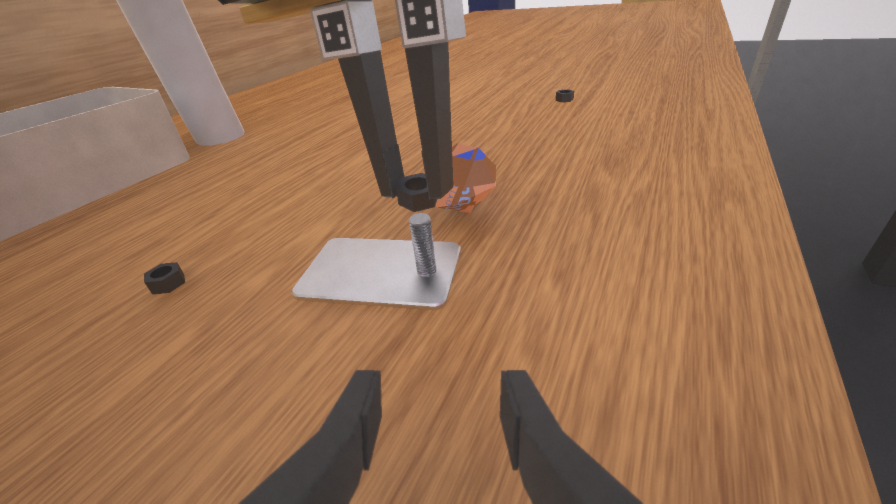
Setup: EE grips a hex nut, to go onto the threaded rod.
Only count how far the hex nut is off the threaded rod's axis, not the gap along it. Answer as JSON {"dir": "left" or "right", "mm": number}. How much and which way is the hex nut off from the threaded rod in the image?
{"dir": "right", "mm": 0.8}
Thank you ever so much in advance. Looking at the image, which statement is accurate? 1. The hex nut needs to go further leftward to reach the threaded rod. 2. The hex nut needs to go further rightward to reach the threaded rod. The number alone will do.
1
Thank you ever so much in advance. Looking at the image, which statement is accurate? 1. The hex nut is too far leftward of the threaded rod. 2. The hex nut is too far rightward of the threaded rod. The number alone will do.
2
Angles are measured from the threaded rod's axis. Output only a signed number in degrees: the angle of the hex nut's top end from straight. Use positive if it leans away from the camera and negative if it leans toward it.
-6
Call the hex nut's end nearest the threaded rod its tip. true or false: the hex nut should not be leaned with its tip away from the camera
true
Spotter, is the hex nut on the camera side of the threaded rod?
Yes
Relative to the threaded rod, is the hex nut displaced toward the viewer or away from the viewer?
Toward the viewer
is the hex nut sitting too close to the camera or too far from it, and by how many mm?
too close to the camera, 1.4 mm
